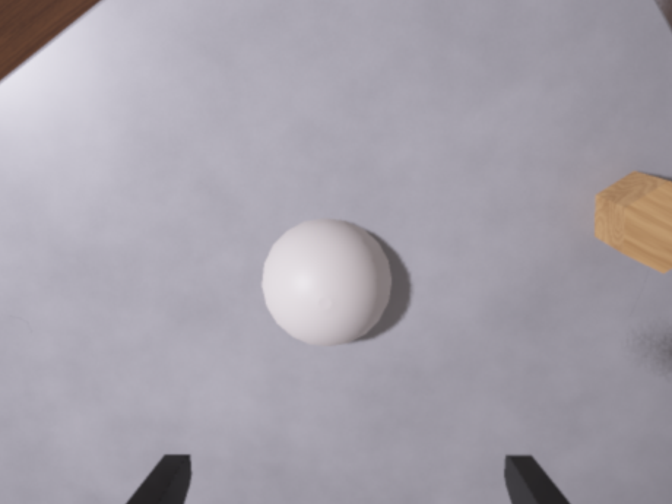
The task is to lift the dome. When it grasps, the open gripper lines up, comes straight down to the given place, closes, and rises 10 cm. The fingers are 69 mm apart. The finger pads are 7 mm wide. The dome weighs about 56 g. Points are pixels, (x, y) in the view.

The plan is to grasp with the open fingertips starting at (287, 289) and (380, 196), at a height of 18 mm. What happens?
A finger hits the dome on the way in.
